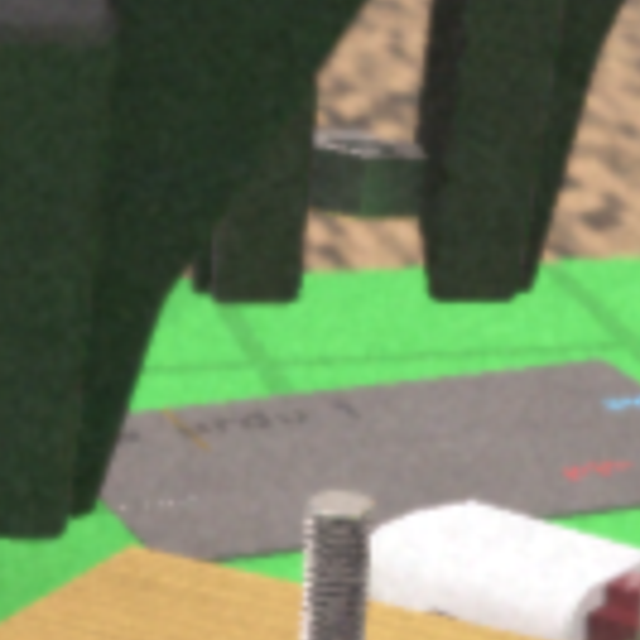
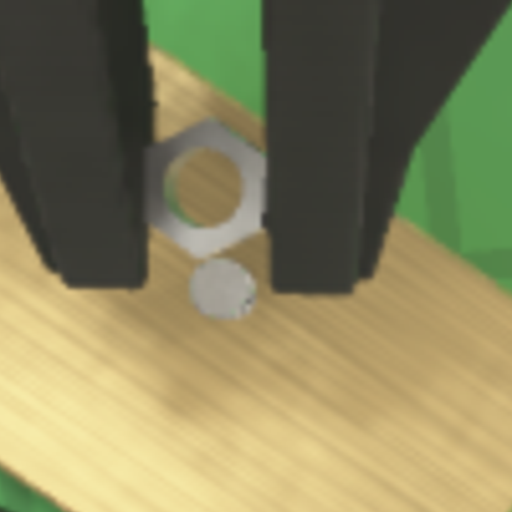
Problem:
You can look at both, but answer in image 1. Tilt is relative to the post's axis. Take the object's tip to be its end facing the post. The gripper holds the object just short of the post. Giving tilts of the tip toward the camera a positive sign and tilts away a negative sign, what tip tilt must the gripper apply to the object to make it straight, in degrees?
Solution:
-5°
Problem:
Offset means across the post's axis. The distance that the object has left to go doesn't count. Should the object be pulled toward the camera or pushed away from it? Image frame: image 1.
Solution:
pushed
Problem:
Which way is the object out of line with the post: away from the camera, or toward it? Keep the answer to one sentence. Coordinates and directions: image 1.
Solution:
It is out of line toward the camera.
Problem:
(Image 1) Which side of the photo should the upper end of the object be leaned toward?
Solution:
The left.
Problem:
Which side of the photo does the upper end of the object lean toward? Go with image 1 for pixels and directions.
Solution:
The right.
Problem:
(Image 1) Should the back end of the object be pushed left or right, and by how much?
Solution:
Left, 6°
